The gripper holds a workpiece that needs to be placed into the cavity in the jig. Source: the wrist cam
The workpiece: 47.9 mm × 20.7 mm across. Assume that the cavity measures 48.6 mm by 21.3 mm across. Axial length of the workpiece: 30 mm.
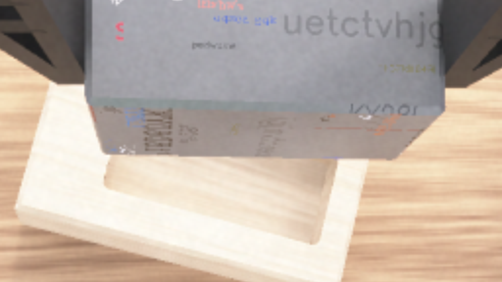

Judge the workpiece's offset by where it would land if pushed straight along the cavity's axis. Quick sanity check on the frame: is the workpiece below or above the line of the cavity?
Above

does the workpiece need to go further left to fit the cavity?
no

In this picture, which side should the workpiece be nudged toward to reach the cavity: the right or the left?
It should be nudged toward the right.

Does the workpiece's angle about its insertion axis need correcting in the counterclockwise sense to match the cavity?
No.

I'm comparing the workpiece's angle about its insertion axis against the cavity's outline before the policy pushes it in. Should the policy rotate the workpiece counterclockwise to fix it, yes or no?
No.

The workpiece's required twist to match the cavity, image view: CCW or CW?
CW

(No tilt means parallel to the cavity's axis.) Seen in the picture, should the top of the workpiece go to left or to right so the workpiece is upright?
right
